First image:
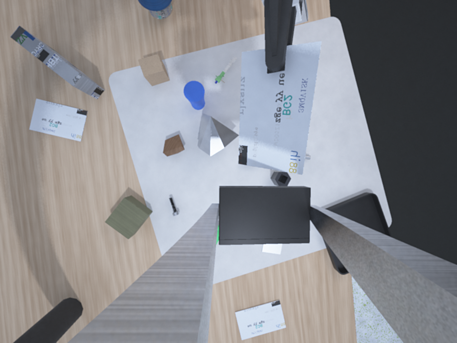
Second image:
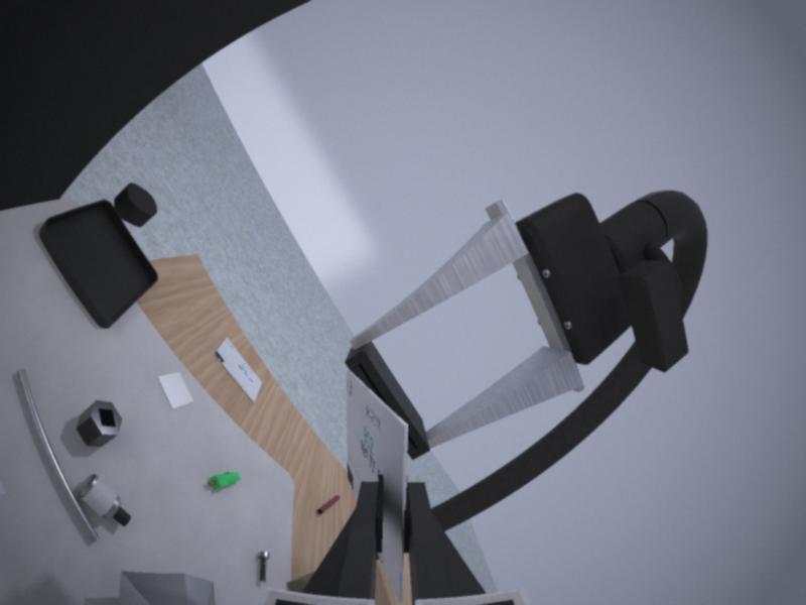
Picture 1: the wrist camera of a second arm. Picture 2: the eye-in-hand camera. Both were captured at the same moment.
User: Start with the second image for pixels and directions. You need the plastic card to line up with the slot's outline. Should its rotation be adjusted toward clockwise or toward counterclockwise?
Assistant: It should be adjusted toward counterclockwise.
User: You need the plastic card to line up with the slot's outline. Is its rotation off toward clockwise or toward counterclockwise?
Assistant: It's off toward clockwise.
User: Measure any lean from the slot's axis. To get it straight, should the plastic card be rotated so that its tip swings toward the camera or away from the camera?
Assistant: Toward the camera
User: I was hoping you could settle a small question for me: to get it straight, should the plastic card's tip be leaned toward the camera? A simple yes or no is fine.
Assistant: Yes
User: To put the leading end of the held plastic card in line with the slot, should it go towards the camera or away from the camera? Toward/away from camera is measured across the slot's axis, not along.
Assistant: towards
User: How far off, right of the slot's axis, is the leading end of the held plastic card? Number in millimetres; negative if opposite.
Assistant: -19.1
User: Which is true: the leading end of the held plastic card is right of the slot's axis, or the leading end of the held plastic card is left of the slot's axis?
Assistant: left
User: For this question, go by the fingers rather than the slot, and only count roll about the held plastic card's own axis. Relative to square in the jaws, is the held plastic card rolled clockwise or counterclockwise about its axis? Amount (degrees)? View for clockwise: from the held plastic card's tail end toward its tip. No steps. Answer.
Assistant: 0 degrees
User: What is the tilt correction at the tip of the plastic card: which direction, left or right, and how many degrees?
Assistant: Right, 13°
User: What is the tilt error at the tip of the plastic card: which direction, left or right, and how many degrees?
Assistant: Left, 13°
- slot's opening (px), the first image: (264, 186)
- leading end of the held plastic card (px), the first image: (267, 168)
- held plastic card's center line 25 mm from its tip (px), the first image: (270, 138)
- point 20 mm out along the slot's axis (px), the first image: (264, 158)
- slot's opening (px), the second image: (389, 409)
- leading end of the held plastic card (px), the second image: (347, 425)
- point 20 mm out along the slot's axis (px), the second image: (389, 426)
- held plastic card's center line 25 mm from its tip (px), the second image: (356, 444)
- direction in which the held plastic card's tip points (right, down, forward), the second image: [-0.30, 0.05, 0.95]
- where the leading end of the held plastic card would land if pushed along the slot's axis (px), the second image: (350, 414)
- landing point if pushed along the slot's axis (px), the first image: (267, 184)
